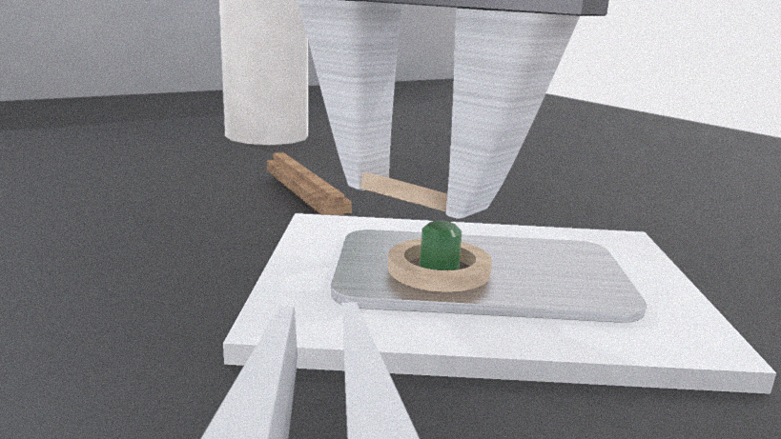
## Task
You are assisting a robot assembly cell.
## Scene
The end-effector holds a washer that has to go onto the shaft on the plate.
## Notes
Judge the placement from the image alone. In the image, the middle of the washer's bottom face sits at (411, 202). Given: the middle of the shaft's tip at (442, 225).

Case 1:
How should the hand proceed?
Tilt the washer's tail end 12° to the left and 17° toward the viewer, pivoting on its leading end. Move the washer 0.0114 m to the right. Then guide it straight on.

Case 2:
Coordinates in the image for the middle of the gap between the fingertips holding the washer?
(415, 198)

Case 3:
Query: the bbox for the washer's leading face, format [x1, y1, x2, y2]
[359, 187, 463, 216]

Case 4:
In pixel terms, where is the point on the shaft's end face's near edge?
(442, 230)

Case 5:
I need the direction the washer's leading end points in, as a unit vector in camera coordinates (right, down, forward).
[-0.26, 0.96, 0.06]

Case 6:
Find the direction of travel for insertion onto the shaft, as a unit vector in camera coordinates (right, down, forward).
[-0.05, 0.94, 0.35]

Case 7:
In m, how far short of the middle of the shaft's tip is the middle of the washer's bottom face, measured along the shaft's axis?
0.0093 m

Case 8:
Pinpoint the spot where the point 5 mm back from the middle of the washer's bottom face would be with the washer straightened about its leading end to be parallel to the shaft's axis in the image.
(412, 188)

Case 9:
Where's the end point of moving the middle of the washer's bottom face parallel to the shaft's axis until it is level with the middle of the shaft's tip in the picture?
(410, 226)
